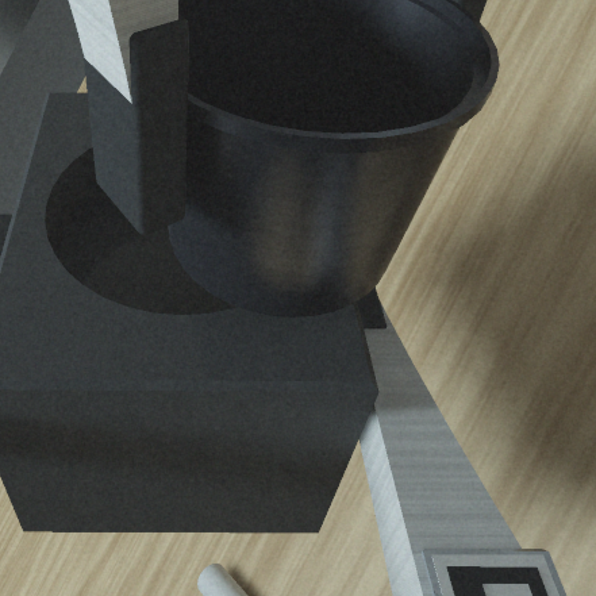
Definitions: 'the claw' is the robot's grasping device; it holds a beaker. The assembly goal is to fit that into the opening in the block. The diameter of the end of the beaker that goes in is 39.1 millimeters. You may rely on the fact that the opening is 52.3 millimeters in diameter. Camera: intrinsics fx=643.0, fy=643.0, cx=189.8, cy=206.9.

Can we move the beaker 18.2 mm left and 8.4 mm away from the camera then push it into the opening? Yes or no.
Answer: Yes. It's already straight, so go ahead.

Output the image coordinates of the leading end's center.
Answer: [278, 227]

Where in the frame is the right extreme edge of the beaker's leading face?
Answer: [390, 237]

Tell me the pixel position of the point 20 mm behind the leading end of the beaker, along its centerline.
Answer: [294, 137]

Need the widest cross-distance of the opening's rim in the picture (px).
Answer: 272

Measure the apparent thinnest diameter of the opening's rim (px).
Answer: 188

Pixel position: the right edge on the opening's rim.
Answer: [317, 217]

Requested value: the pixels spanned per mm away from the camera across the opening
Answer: 3.6

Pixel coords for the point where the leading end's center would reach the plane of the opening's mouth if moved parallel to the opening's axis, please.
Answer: [275, 245]
